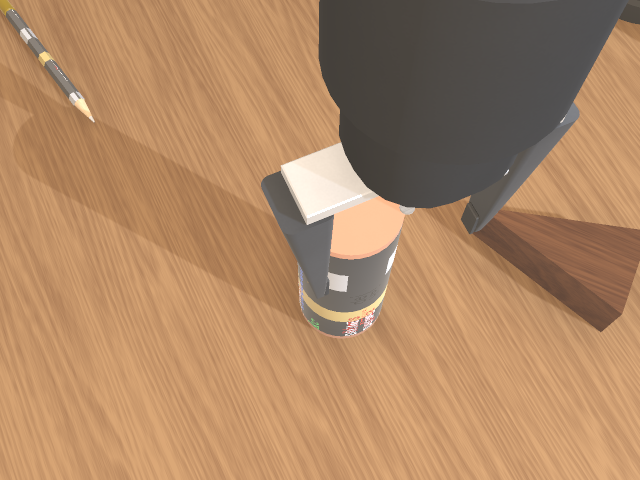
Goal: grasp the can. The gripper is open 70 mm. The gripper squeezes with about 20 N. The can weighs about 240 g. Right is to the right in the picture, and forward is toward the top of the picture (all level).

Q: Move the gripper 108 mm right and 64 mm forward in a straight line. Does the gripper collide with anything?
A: No
